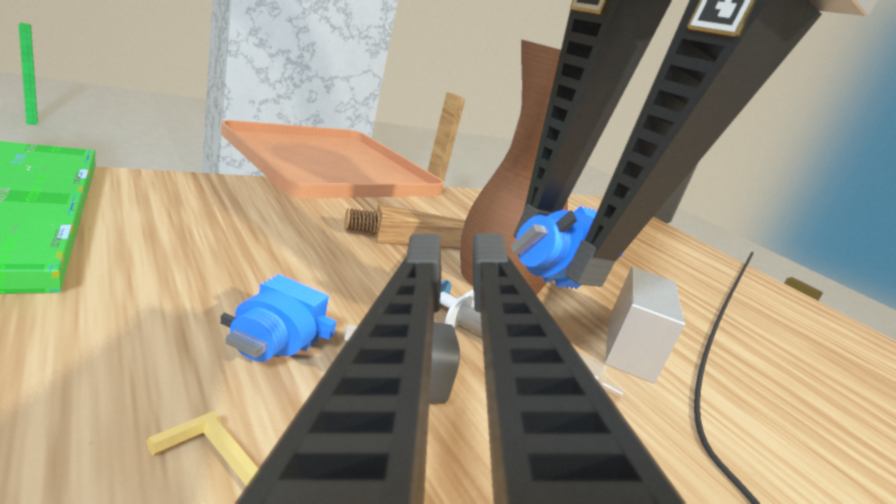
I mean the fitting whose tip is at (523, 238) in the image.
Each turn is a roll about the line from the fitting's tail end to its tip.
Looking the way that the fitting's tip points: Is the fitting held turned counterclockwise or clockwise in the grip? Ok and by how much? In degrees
28 degrees counterclockwise
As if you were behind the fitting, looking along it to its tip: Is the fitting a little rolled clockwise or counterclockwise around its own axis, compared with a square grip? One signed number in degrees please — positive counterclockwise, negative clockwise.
28
